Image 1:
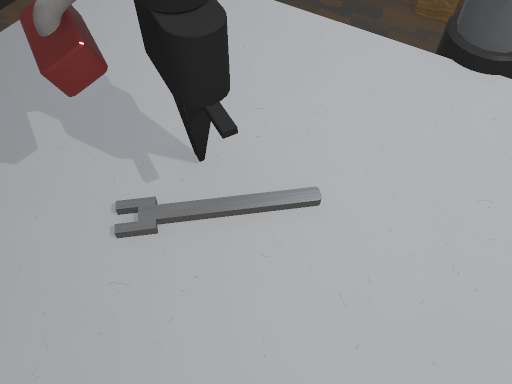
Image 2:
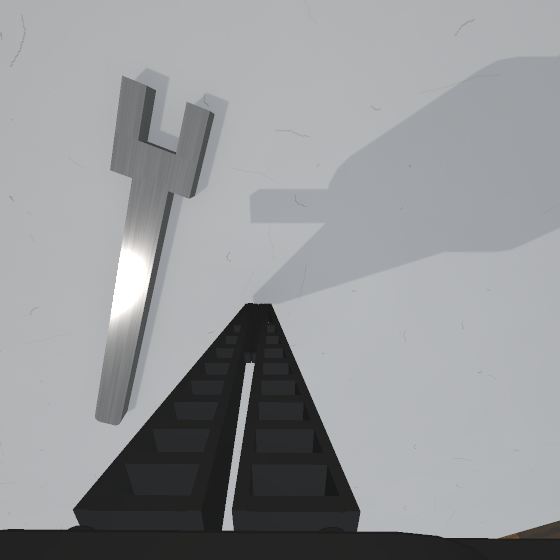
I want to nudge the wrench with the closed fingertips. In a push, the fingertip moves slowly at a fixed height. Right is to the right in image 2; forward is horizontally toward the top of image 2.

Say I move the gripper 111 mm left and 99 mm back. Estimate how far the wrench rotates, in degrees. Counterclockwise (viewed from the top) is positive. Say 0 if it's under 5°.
0
